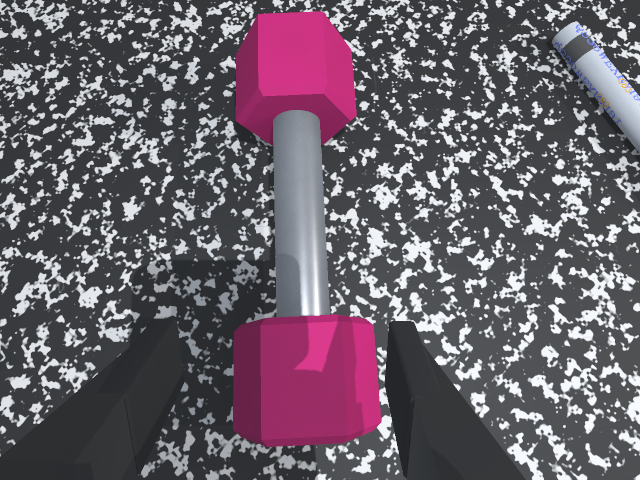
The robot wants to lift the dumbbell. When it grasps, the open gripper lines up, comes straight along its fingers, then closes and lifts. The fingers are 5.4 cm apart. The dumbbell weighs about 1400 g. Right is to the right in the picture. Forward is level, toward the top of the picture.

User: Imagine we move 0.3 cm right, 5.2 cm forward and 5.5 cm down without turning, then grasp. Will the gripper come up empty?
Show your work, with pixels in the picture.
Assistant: Open fingertips: [241, 227] and [369, 228]
Their height above the table: 4.8 cm
Way in: clear.
Between the pads: nothing. They close 0.5 cm short of it.
Answer: Yes

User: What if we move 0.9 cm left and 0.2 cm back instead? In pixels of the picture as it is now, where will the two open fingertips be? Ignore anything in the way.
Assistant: [145, 360] and [351, 363]

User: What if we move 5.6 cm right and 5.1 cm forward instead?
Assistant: [385, 172] and [568, 174]

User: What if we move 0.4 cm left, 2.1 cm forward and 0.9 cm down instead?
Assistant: [183, 278] and [364, 280]

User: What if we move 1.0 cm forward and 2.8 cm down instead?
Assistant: [210, 322] and [372, 324]
